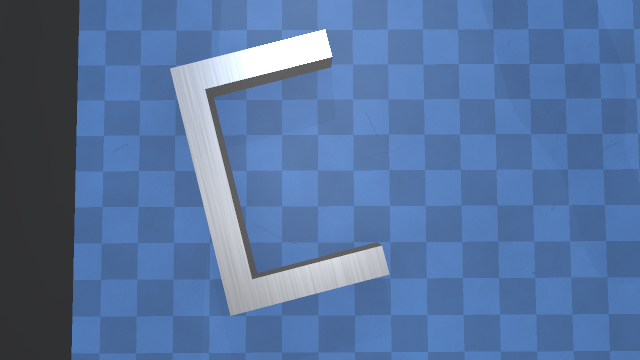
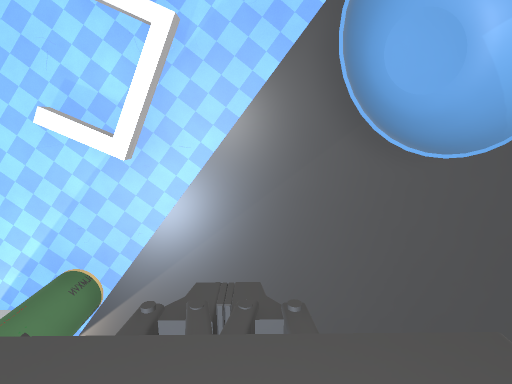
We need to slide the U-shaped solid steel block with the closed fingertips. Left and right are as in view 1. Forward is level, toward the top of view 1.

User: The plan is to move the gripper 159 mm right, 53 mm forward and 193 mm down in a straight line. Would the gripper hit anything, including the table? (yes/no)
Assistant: yes
